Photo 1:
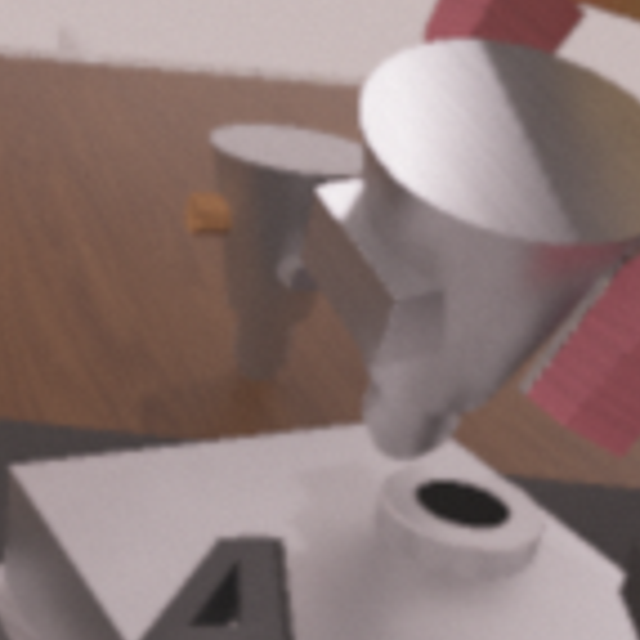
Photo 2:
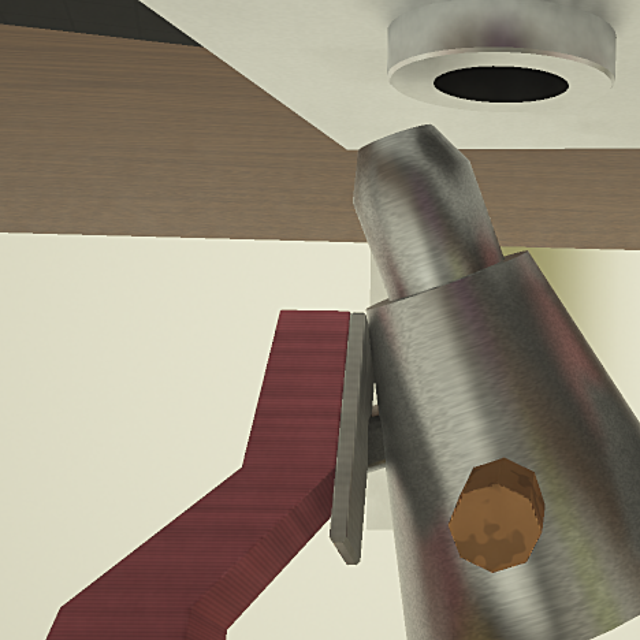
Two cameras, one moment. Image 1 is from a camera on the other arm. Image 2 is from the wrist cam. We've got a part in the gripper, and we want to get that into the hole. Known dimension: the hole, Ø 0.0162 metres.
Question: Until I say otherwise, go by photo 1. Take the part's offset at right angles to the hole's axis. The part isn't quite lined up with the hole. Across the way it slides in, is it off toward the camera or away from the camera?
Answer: away

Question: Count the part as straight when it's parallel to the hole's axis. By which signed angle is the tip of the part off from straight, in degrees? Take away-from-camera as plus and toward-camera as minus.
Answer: +21°

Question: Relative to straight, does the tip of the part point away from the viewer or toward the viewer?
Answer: away

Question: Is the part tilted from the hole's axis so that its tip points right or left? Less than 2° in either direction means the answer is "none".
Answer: Left
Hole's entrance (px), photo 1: [462, 503]
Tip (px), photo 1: [399, 438]
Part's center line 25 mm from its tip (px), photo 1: [442, 333]
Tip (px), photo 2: [395, 138]
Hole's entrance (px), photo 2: [501, 85]
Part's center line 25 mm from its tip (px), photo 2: [463, 323]
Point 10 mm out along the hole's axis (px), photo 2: [499, 169]
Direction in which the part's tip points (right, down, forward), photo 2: [-0.34, -0.93, -0.12]
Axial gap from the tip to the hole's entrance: 5 mm
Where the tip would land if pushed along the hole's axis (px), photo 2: [396, 96]
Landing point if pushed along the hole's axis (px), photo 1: [392, 465]

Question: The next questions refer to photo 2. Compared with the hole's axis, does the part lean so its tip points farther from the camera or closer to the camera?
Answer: Closer
